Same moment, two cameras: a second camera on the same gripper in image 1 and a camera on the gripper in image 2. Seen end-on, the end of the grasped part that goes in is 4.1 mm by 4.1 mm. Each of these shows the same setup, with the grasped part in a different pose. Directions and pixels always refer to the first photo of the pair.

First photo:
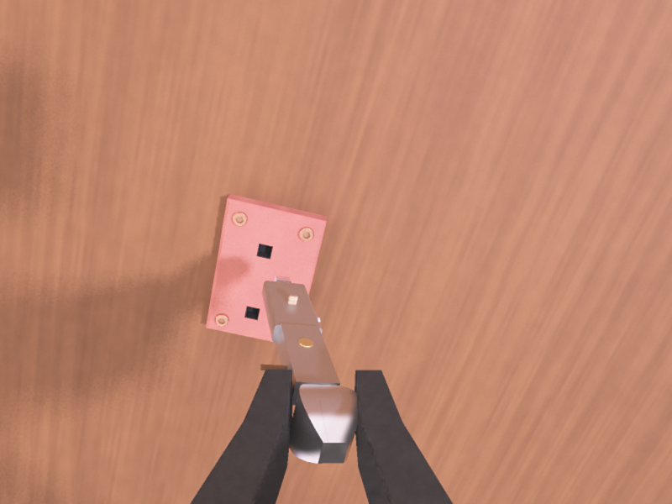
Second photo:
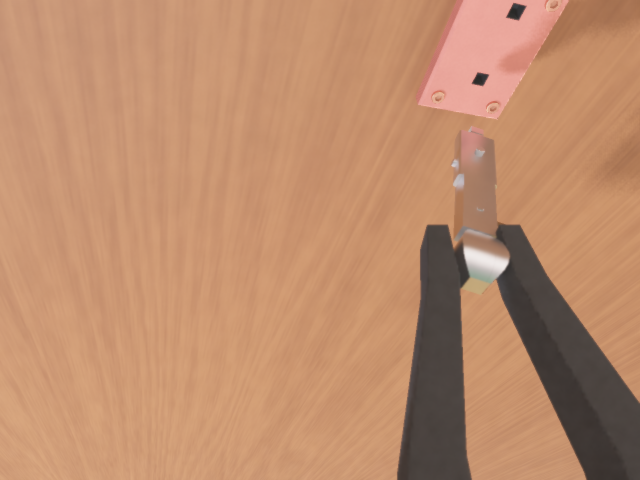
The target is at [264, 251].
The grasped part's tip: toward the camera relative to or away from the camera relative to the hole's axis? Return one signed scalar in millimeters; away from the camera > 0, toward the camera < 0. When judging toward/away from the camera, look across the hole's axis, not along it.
-4.7

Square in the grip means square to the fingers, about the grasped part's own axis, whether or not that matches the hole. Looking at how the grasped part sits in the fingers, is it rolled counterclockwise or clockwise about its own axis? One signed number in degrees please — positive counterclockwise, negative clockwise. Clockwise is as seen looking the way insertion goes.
-12.2

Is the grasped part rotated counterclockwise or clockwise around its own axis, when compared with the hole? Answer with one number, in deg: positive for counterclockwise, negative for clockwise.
0.5
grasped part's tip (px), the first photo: [281, 282]
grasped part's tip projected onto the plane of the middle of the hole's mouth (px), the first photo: [290, 246]
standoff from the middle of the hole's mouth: 28.8 mm

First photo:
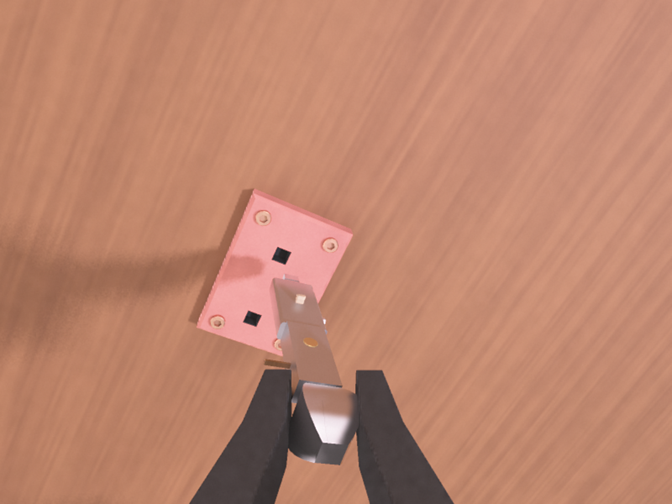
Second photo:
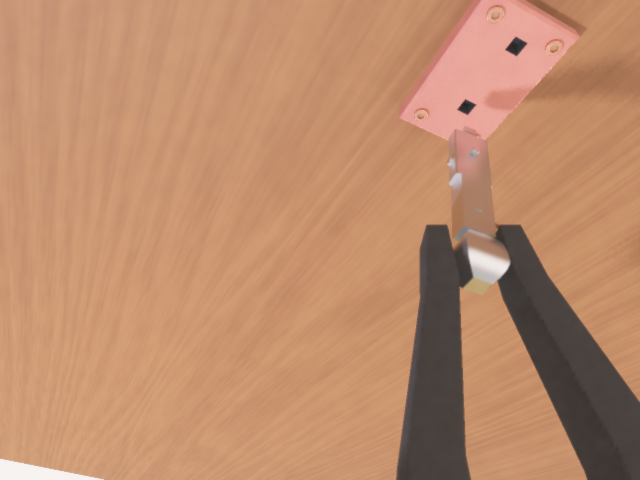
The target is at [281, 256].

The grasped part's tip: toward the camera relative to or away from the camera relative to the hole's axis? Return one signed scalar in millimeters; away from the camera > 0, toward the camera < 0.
0.8

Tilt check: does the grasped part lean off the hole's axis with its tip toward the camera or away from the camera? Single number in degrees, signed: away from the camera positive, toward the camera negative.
-2.3

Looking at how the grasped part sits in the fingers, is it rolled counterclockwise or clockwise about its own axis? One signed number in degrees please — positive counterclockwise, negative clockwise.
-17.8

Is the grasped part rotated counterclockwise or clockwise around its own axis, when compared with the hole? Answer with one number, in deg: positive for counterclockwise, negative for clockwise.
6.9
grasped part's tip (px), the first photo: [289, 280]
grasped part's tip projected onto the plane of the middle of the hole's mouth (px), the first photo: [288, 258]
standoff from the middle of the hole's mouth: 16.4 mm
